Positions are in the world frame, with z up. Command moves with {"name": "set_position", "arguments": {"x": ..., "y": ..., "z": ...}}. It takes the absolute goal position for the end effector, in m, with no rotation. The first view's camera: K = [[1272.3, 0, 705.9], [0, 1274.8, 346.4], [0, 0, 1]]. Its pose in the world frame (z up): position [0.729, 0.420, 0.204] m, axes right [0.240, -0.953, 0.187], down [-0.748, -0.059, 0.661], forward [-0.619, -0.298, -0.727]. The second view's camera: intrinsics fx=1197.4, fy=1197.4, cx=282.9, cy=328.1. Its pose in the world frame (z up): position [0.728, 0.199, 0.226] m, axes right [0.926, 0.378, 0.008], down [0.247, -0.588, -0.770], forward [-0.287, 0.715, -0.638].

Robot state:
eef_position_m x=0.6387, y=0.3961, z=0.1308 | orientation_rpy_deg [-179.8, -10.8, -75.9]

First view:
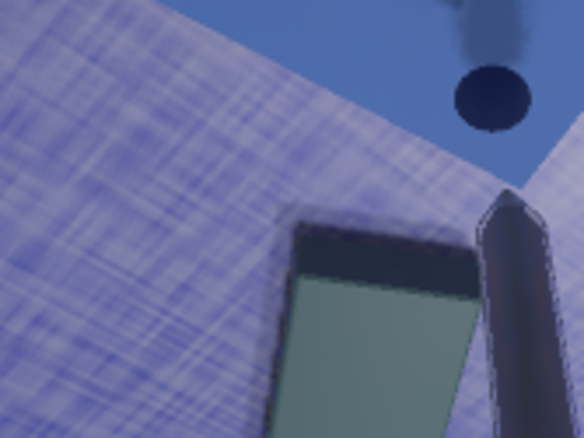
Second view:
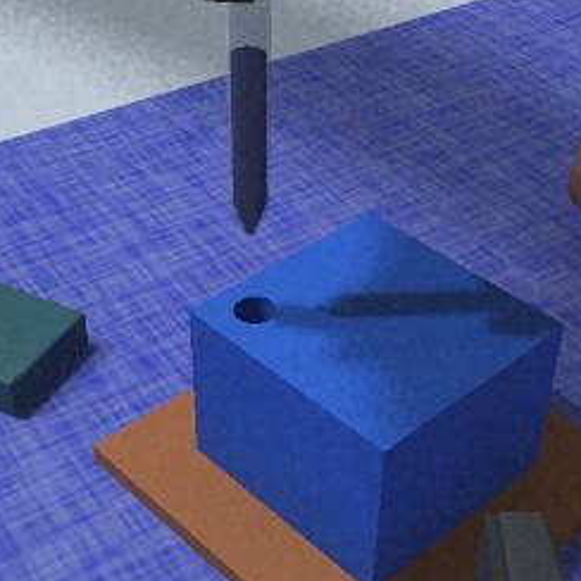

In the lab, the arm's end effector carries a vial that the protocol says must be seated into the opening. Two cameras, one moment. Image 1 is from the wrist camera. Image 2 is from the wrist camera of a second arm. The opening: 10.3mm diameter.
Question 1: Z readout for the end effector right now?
0.1308
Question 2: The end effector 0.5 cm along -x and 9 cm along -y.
{"name": "set_position", "arguments": {"x": 0.6337, "y": 0.3061, "z": 0.1308}}
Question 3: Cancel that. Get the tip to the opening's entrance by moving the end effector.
{"name": "set_position", "arguments": {"x": 0.6395, "y": 0.3966, "z": 0.1092}}
